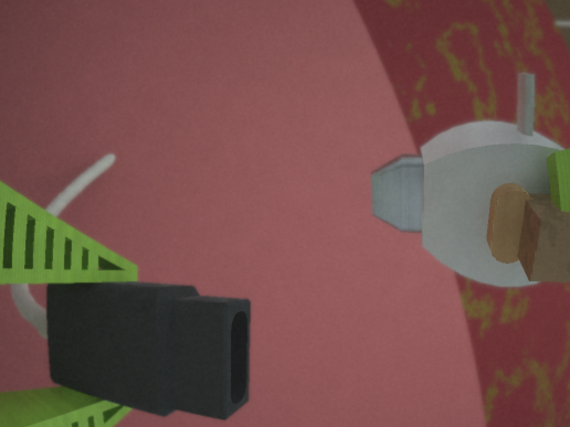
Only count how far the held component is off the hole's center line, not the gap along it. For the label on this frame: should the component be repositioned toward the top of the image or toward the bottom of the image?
Bottom
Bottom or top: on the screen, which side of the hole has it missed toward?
top
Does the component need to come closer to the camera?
Yes.
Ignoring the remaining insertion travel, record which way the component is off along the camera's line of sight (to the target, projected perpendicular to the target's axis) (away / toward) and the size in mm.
Away, 7 mm
